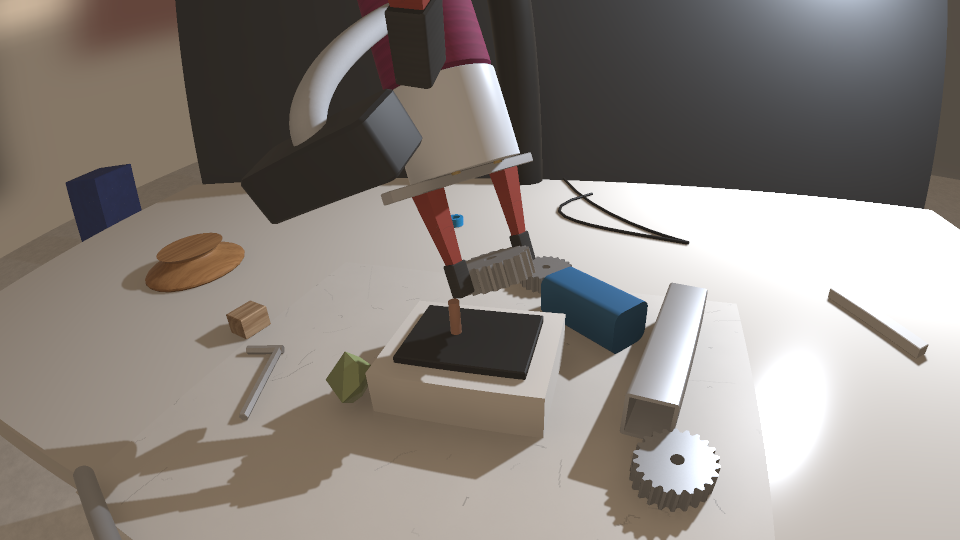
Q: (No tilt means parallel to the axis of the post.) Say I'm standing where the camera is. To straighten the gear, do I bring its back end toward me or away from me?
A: Toward

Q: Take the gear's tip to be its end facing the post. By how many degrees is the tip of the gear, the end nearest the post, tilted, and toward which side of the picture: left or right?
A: 13° to the right

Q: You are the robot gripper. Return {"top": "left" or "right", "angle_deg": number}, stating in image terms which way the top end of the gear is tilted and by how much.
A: {"top": "left", "angle_deg": 13}

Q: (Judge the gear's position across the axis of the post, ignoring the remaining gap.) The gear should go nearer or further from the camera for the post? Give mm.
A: Further, 5.1 mm.

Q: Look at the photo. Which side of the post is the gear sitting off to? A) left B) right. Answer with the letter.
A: B
